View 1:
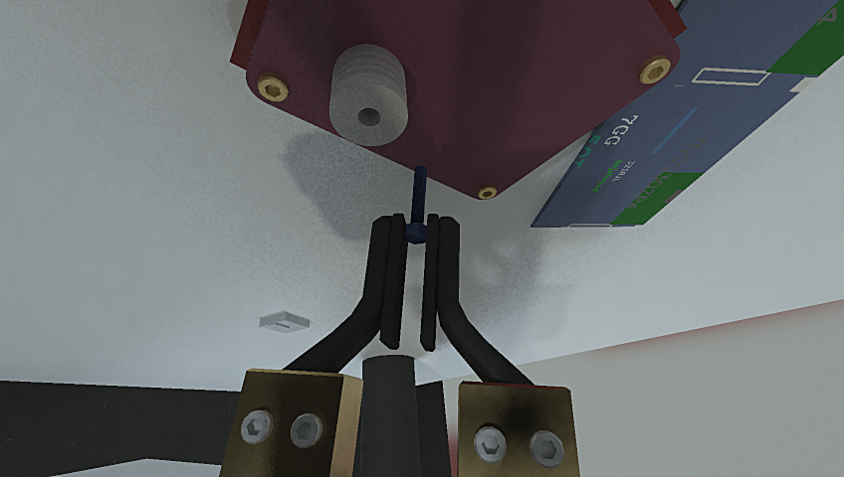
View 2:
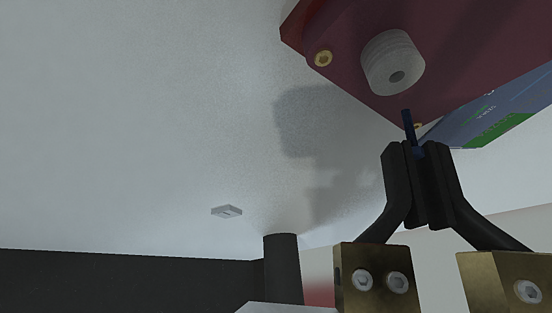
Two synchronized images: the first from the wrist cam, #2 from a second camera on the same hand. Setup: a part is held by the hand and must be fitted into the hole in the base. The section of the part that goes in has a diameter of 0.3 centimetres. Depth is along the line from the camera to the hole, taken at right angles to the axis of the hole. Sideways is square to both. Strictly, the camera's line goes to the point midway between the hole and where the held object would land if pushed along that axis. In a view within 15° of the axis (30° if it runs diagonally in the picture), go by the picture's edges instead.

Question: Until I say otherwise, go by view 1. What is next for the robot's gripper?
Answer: Swing the part's tail end 7° to the right and 6° toward the viewer, pivoting on its leading end. Shift the part 10.4 mm to the left and 14.8 mm toward the viewer. Then slide it straight in.
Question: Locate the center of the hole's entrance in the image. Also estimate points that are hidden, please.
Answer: [369, 117]
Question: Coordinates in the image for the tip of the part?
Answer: [421, 168]
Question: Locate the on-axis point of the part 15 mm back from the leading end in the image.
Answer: [416, 225]
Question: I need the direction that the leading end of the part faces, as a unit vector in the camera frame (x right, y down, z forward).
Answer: [0.06, -0.90, 0.42]
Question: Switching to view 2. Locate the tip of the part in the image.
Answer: [405, 110]
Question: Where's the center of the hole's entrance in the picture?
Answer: [396, 77]
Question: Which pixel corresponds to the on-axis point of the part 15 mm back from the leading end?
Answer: [413, 148]
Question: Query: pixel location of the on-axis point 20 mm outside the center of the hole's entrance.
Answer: [424, 130]
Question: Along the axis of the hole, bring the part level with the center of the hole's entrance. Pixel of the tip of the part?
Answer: [404, 109]
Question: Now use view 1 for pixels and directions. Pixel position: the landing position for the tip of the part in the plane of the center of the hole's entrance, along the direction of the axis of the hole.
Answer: [420, 167]
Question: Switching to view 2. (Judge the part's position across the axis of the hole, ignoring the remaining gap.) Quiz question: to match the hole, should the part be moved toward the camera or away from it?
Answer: Toward it
